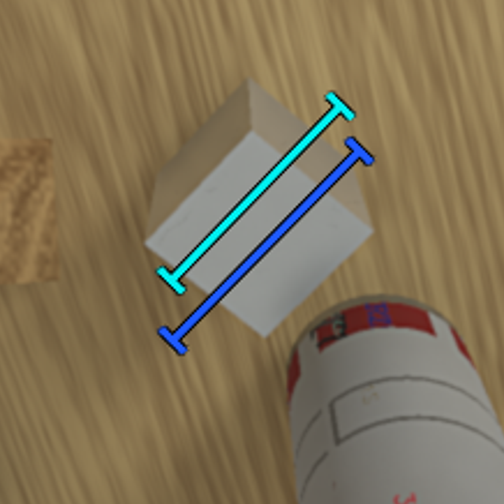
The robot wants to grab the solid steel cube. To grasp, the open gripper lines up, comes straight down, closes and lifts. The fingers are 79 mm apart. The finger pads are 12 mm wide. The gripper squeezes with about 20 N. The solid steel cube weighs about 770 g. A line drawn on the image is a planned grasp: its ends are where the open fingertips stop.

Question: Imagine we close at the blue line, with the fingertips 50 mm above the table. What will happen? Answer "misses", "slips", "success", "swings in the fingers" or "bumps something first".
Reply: misses
